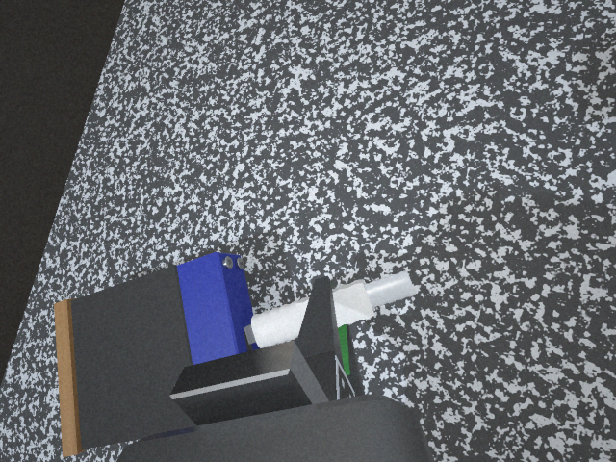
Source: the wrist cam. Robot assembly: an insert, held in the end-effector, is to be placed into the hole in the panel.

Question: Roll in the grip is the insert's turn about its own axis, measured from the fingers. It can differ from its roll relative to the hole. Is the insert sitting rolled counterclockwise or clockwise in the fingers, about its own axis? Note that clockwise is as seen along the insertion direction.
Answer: clockwise
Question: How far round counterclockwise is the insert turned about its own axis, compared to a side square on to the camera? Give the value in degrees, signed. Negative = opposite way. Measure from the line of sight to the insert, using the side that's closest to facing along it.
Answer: 10
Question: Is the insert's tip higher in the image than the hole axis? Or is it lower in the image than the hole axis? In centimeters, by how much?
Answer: higher, 0.28 cm
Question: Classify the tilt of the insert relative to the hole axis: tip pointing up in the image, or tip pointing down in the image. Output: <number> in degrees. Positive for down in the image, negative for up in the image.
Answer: 3
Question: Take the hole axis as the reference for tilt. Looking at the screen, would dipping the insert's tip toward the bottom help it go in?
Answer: No
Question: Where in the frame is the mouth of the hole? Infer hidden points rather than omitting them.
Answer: (248,341)
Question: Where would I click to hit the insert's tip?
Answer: (248,334)
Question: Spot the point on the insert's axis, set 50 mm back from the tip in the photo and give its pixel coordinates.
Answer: (349,302)
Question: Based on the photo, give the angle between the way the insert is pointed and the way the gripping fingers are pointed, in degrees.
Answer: 93°
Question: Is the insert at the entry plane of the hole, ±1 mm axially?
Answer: yes
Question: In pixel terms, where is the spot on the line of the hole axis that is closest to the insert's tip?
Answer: (249,340)
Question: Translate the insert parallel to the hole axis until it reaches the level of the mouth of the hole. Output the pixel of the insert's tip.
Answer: (247,334)
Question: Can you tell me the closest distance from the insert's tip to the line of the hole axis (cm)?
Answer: 0.28 cm
